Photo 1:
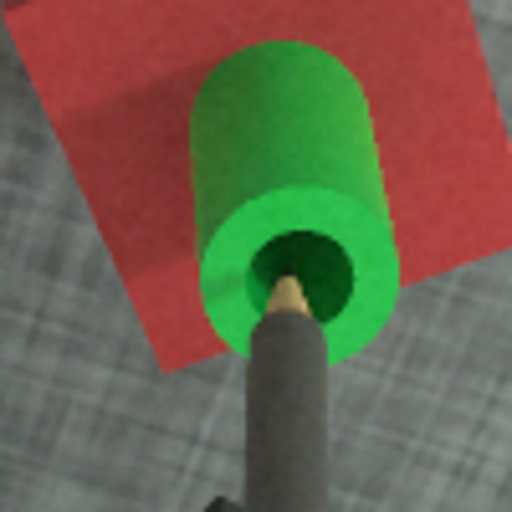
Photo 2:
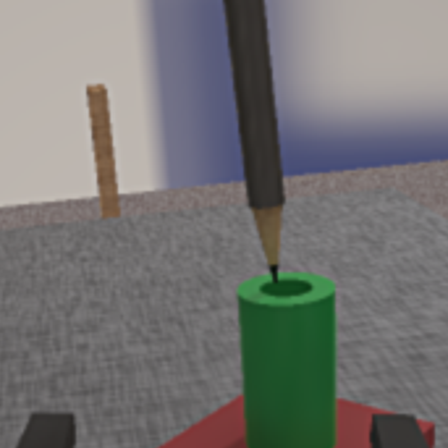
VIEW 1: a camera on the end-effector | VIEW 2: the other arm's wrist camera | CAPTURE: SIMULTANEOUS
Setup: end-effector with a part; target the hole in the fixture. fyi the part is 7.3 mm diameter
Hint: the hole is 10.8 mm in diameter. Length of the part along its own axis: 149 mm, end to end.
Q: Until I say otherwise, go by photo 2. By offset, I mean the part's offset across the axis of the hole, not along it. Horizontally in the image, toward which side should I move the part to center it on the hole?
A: The right.
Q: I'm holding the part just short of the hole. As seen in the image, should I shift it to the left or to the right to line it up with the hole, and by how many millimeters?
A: To the right, 2.1 mm
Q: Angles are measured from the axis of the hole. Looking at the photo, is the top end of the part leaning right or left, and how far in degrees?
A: Left, 4°
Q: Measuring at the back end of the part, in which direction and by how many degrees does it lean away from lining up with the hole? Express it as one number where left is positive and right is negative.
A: +4°
